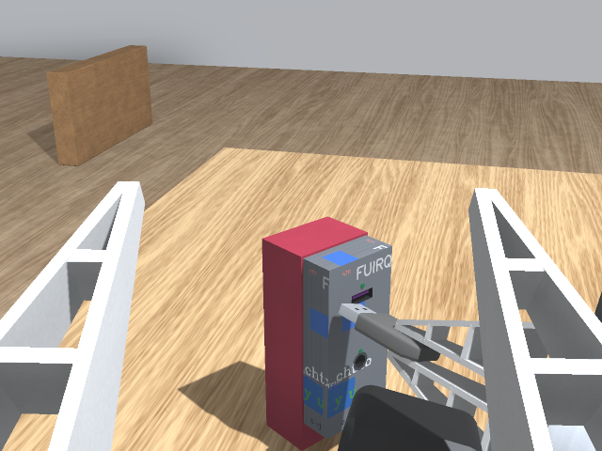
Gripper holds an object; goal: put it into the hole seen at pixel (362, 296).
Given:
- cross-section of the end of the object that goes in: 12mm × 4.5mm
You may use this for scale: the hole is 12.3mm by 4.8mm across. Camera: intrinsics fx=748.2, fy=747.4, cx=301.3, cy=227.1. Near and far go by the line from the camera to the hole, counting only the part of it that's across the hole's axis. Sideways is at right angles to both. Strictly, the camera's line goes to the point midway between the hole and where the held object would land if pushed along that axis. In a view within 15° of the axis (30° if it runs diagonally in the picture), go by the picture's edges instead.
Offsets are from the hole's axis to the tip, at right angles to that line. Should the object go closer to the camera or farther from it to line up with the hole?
Farther
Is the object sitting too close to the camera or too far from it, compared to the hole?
Too close
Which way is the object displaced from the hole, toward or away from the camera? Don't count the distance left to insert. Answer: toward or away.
toward
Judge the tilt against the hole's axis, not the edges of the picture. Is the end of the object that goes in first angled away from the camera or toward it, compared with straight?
toward
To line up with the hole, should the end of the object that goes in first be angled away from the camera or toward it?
away
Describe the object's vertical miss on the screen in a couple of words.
Too far down
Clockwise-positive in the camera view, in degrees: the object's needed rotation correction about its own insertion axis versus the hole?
-21.2°
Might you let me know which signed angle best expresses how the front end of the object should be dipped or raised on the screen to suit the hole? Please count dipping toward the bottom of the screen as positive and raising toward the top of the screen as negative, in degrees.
+2.3°
